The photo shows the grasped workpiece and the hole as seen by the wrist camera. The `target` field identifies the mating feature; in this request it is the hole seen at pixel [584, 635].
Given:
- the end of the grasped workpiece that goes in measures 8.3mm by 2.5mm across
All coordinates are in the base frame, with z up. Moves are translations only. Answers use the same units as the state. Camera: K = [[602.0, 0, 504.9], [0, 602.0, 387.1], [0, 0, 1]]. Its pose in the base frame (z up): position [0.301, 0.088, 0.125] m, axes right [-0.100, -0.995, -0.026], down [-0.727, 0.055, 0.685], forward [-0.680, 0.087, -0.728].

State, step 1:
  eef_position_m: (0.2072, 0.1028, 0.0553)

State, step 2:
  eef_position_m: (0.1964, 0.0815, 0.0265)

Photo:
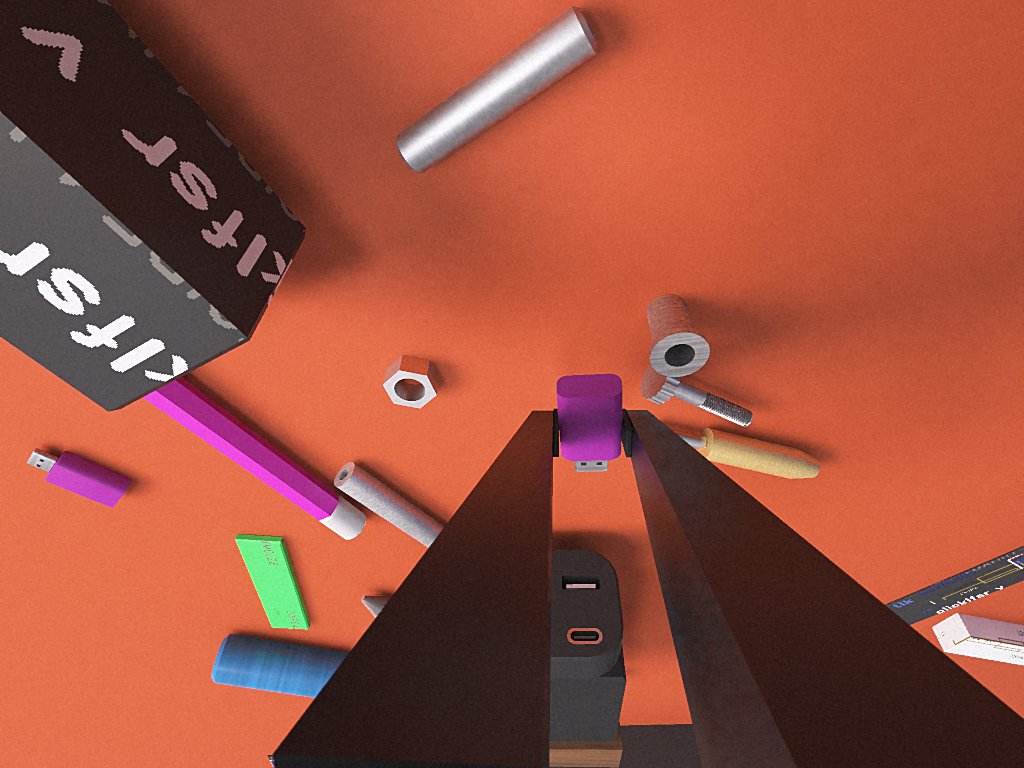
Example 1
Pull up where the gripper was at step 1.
(0.2072, 0.1028, 0.0553)
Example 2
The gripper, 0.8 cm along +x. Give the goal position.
(0.2044, 0.0815, 0.0265)
